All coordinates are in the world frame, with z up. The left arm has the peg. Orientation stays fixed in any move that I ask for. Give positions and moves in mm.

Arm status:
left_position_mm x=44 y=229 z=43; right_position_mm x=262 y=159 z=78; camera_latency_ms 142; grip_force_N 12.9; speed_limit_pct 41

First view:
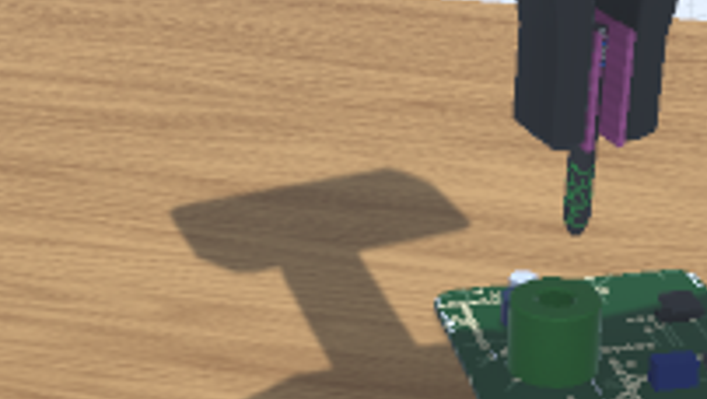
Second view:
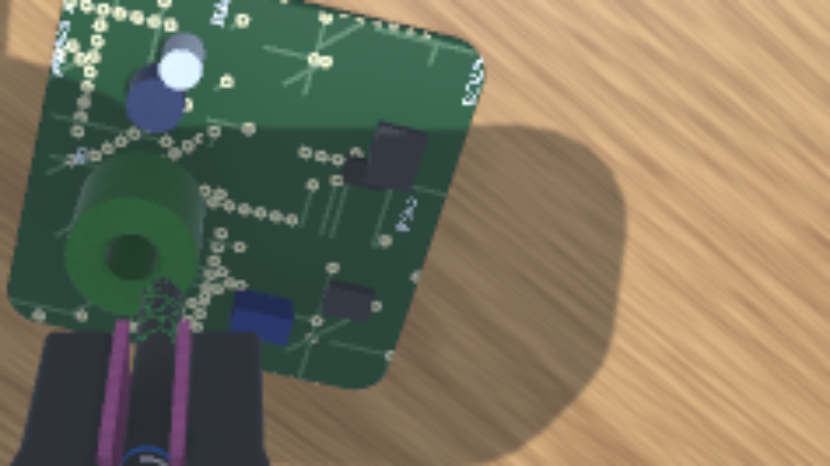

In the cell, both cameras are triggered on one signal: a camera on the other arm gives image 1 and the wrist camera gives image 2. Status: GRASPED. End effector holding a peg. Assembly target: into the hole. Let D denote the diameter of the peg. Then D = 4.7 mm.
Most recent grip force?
12.9 N
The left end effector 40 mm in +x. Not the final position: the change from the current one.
x=40 y=0 z=0
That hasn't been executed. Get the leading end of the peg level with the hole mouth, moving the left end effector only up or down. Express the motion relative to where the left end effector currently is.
x=0 y=0 z=-10
